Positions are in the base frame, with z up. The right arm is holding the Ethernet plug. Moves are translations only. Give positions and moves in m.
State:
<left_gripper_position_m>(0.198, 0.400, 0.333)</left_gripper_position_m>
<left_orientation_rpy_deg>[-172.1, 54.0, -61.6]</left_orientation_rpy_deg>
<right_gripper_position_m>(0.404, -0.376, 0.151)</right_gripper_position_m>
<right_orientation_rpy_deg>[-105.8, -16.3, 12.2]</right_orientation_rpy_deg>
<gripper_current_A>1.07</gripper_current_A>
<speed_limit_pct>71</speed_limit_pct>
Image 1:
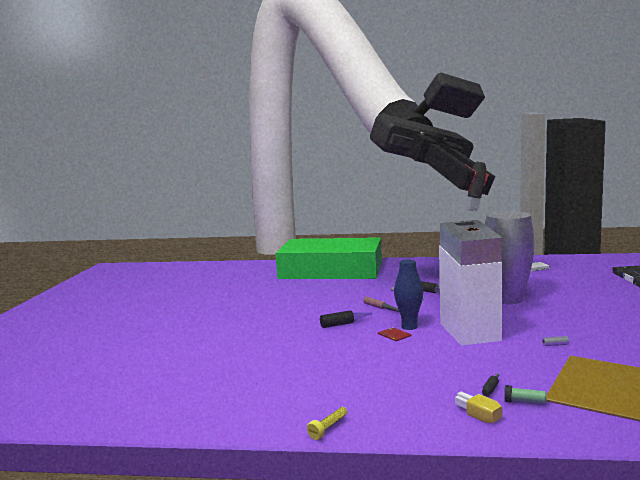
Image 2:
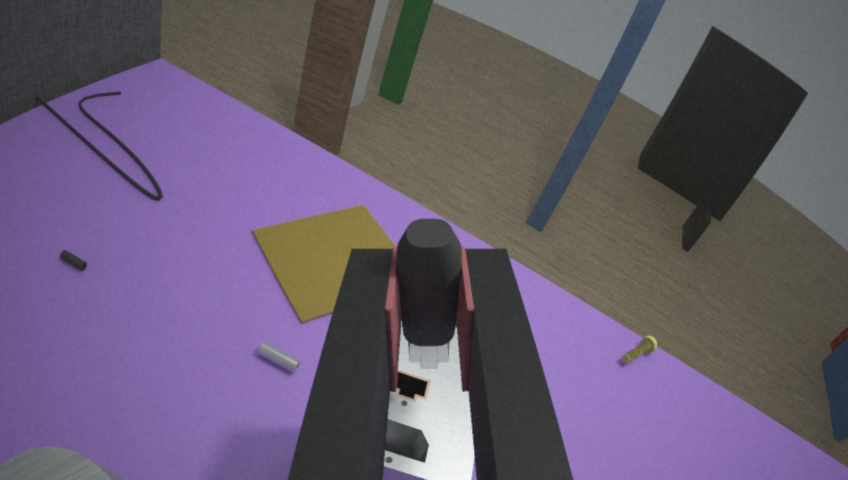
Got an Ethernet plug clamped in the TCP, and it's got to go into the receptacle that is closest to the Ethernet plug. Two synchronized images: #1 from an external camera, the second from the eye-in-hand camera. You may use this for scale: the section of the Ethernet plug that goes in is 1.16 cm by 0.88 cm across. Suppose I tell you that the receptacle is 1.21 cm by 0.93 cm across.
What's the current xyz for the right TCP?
(0.404, -0.376, 0.151)
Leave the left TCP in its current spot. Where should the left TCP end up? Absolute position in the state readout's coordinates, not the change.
(0.198, 0.400, 0.333)
